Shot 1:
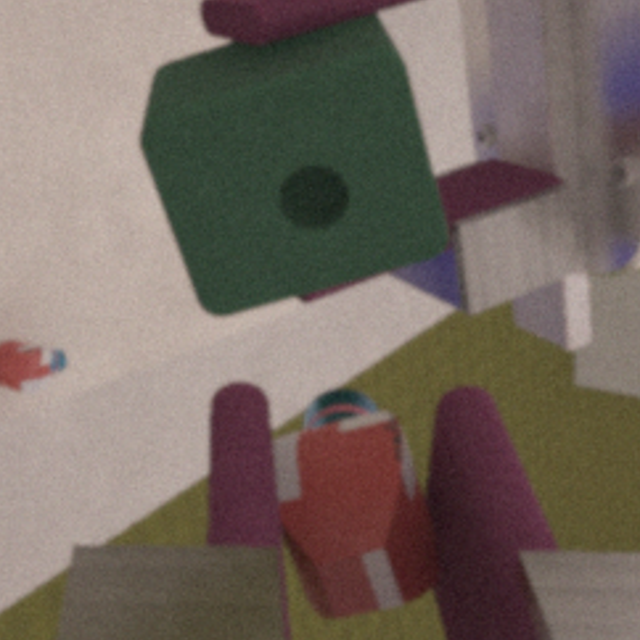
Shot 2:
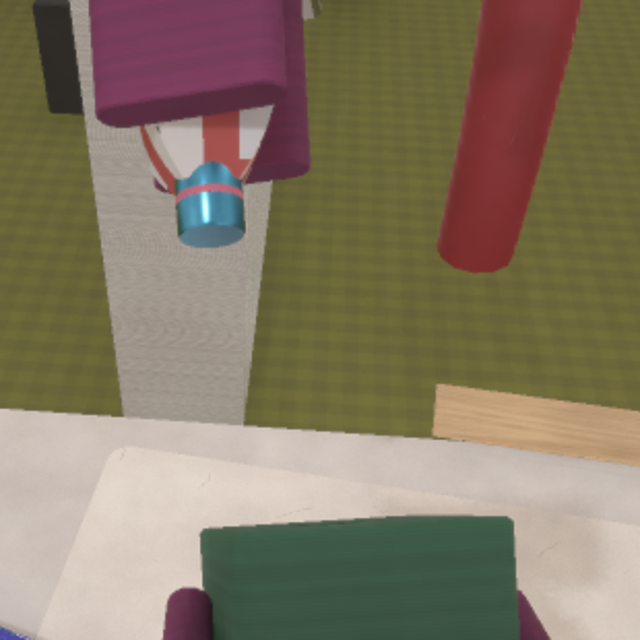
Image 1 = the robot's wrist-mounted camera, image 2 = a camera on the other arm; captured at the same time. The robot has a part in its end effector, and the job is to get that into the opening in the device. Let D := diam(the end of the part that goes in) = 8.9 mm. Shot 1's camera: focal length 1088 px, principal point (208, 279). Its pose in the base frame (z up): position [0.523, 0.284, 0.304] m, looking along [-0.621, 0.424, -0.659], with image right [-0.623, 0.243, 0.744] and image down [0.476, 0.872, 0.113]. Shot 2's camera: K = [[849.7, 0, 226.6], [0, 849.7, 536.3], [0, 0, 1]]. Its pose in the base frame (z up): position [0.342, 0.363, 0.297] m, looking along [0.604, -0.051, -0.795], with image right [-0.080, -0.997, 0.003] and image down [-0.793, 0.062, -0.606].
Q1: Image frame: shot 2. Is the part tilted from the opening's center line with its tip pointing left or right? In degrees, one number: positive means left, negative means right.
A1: -1
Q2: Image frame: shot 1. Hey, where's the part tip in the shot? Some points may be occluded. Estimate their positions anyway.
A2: (341, 417)
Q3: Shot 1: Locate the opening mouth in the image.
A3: (313, 198)
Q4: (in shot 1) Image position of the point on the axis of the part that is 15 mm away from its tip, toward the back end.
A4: (350, 497)
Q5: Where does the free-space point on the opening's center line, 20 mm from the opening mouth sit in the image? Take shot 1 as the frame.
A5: (324, 256)
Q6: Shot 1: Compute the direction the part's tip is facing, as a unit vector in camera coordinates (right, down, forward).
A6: [0.04, -0.45, 0.89]
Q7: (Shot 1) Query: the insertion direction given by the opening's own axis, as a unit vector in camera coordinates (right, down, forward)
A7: [0.01, -0.44, 0.90]
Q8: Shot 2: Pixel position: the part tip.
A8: (212, 236)
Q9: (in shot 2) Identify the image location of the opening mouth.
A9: (327, 523)
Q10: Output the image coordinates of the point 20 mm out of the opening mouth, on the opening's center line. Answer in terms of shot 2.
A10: (318, 369)
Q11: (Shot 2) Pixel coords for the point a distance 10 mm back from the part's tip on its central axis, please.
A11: (206, 160)
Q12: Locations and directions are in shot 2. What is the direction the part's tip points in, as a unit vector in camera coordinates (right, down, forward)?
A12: [0.07, 1.00, 0.00]
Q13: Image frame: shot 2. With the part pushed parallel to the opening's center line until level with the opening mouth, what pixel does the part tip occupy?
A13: (229, 529)
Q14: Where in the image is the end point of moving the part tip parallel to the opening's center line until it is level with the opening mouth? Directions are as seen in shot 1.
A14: (316, 277)
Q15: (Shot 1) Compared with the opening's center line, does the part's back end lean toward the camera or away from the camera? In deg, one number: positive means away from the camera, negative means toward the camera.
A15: 0
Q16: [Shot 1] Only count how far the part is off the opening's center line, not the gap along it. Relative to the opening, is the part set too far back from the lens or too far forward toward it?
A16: Too far back from the lens, 12.7 mm.
